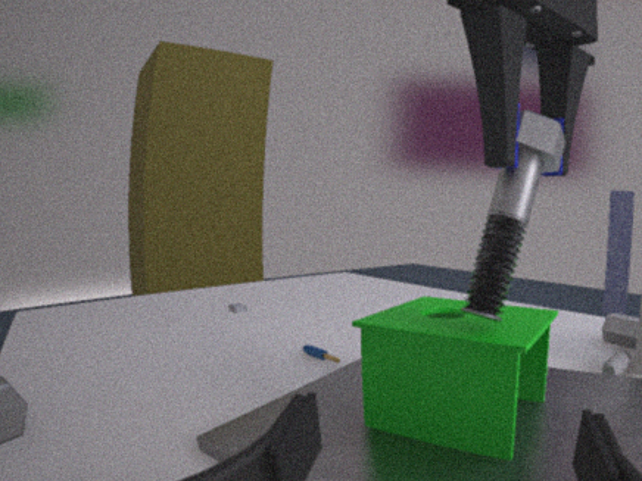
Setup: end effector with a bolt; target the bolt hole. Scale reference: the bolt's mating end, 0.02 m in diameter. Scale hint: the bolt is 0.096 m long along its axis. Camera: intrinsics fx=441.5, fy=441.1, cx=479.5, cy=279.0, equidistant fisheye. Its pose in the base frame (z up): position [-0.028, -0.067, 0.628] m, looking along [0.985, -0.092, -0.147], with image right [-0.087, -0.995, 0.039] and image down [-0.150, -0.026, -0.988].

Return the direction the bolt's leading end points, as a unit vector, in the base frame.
[-0.23, 0.25, -0.94]
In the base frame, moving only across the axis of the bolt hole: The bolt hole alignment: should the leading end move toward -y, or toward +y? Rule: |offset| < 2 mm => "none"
+y
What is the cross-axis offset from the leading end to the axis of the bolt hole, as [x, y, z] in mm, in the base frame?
[30.8, 15.7, 0.0]
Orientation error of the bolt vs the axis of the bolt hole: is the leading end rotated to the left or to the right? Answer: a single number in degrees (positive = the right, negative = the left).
-14
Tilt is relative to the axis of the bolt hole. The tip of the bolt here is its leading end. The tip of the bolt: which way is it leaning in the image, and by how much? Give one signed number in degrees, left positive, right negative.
14°
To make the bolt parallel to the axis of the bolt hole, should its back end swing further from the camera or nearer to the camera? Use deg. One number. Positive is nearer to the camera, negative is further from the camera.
14
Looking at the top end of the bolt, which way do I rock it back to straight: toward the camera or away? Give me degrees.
Toward the camera, 14°
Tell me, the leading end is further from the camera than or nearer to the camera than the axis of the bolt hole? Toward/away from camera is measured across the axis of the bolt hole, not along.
Nearer
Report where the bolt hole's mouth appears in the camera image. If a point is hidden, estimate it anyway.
x=444, y=312
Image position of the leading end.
x=480, y=316
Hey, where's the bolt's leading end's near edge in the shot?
x=482, y=316
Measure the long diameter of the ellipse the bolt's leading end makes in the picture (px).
40 px
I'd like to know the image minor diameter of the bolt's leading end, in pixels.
1 px
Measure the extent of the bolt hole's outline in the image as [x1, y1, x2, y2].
[424, 308, 465, 317]
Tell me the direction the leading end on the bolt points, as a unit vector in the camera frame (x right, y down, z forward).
[-0.27, 0.96, -0.11]
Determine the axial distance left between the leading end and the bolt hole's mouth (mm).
5.6 mm
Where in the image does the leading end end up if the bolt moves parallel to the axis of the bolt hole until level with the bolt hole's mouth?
x=480, y=328
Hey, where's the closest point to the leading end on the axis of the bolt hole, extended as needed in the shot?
x=445, y=302
